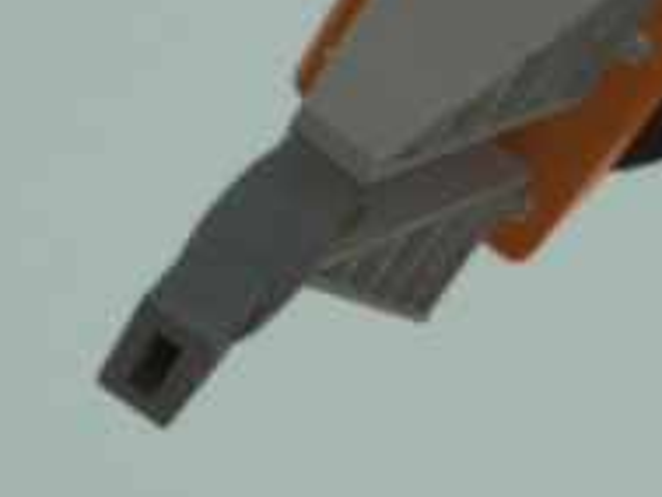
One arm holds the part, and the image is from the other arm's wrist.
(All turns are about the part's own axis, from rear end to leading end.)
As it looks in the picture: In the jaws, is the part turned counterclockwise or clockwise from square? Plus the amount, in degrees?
0°

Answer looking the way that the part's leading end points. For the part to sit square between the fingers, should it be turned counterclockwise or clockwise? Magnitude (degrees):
0°
